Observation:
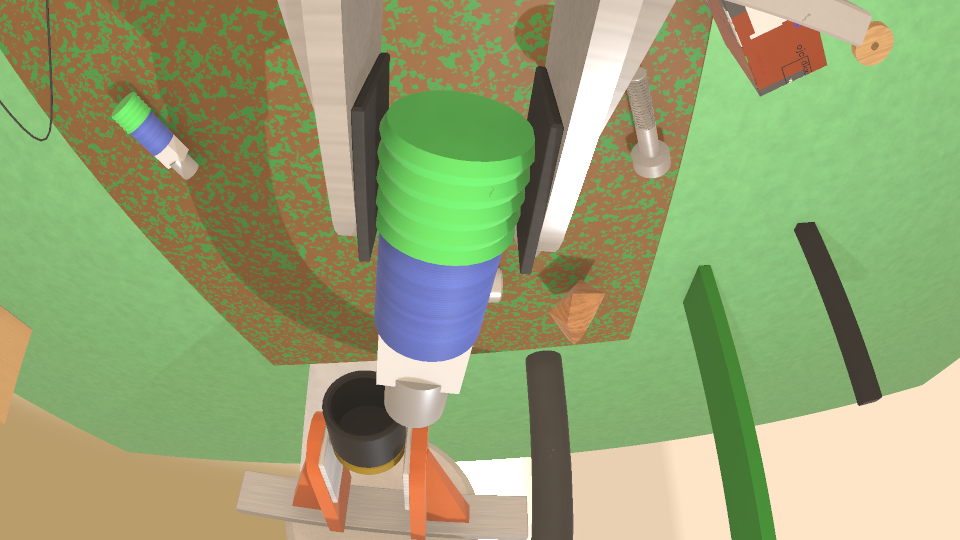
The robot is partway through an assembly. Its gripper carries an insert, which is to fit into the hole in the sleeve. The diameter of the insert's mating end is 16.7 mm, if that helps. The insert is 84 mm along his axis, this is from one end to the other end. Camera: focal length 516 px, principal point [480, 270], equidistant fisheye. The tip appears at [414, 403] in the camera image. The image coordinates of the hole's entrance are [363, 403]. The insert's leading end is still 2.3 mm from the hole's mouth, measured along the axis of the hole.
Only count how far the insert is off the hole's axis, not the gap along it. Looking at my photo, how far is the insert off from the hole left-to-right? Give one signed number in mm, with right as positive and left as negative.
+14 mm
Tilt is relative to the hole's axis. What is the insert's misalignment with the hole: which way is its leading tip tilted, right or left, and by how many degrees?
Left, 4 degrees
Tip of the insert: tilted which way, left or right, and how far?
4° to the left
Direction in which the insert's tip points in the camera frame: [-0.18, 0.72, 0.67]
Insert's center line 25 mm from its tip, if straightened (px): [414, 347]
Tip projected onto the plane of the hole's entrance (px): [414, 407]
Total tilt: 4°
